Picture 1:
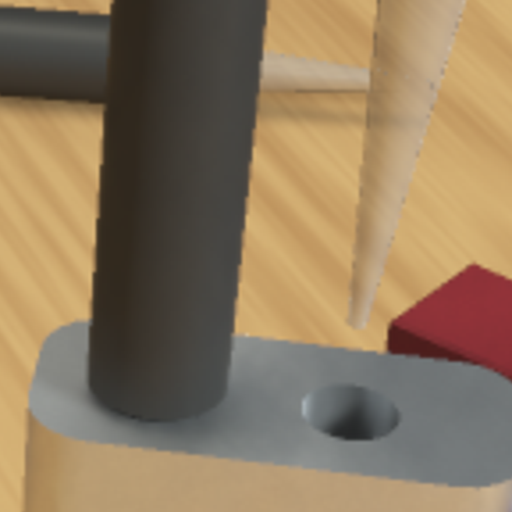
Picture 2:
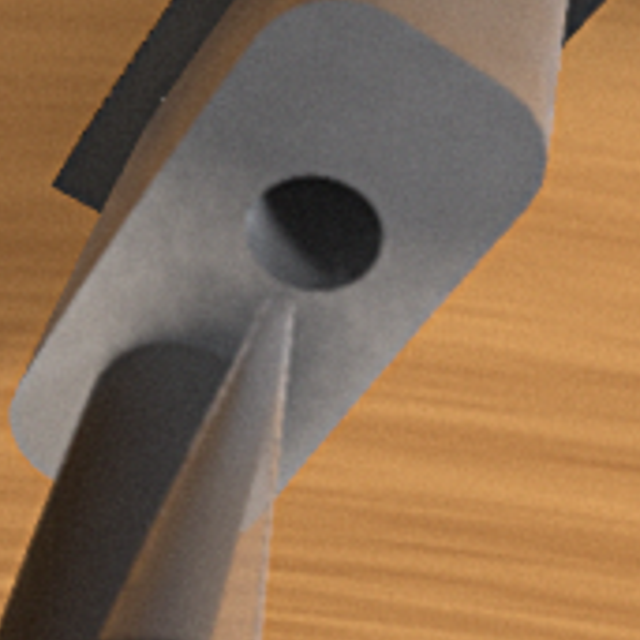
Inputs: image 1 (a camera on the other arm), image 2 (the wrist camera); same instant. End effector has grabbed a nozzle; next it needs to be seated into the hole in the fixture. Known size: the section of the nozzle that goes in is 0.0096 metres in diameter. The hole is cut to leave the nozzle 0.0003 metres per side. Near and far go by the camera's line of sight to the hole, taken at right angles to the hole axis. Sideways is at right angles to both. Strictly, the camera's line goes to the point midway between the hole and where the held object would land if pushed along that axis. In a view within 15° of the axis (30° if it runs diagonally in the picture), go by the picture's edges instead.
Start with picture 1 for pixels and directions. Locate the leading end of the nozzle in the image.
x=356, y=324

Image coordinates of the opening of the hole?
x=350, y=412

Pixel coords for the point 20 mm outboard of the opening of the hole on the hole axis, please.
x=374, y=241

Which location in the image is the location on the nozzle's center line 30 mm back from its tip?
x=410, y=50

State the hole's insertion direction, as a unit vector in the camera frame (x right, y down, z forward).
[-0.11, 0.80, 0.59]

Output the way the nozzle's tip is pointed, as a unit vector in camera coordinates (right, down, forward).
[-0.16, 0.80, 0.58]

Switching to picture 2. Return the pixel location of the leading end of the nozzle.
x=279, y=306

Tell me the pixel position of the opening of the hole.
x=314, y=234

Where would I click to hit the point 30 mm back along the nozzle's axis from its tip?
x=204, y=566

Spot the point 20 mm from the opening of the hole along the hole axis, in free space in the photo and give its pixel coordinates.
x=268, y=385

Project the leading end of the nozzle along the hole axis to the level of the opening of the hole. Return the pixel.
x=302, y=235

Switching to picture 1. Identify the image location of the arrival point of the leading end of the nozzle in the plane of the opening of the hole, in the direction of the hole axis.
x=345, y=408

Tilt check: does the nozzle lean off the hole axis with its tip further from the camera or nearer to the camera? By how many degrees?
nearer, 1°

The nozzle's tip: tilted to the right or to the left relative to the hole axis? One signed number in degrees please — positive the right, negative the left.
-3

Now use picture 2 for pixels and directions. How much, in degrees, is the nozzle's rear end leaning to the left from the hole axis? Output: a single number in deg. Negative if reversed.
0
